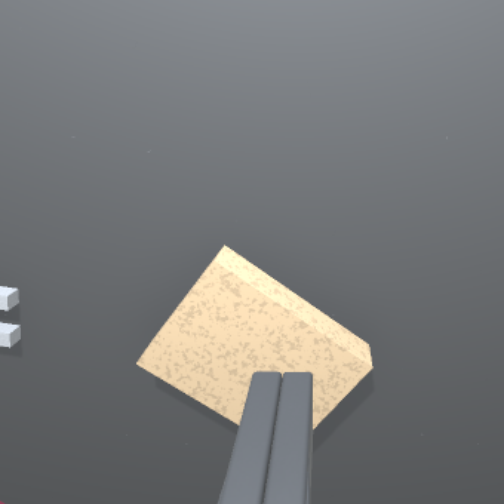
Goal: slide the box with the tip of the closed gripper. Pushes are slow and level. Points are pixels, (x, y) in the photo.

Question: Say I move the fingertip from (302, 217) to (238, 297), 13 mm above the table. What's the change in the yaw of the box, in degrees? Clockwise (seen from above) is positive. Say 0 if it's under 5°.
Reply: -16
